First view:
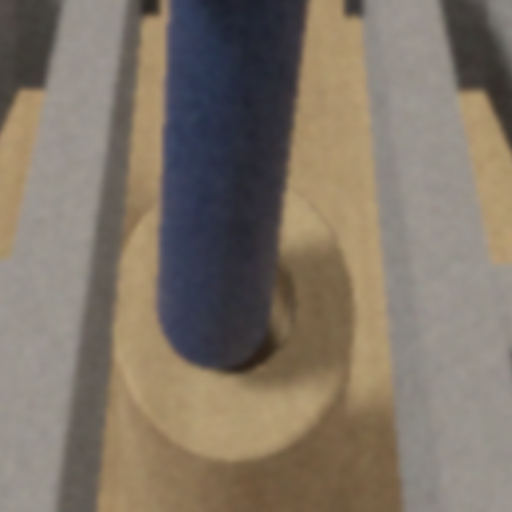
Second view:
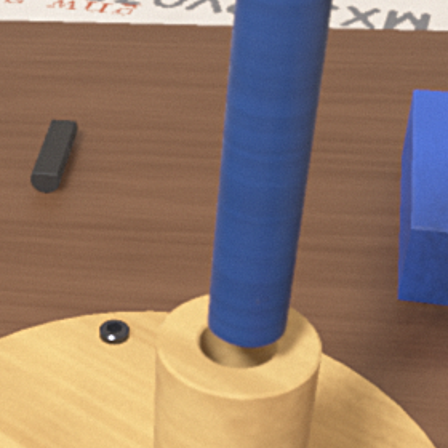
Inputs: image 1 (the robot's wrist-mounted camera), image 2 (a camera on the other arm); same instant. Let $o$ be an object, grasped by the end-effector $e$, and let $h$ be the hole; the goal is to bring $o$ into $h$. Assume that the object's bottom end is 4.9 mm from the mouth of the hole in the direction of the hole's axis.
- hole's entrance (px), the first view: [234, 301]
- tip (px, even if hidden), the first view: [213, 301]
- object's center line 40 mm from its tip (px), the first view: [236, 18]
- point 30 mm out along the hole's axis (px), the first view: [239, 106]
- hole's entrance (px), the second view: [238, 340]
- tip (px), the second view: [246, 325]
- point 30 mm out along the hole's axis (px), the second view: [254, 143]
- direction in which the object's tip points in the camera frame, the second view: [0.04, 0.80, 0.60]
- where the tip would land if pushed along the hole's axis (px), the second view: [243, 354]
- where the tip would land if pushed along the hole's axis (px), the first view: [213, 330]
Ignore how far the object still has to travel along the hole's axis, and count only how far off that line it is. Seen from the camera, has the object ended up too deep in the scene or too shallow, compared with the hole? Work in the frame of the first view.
Too shallow
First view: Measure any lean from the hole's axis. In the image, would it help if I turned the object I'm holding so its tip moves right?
Yes
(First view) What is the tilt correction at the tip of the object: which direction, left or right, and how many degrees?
Right, 2°
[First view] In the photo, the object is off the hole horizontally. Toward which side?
The left side
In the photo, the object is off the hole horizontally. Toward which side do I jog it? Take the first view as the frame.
The right side
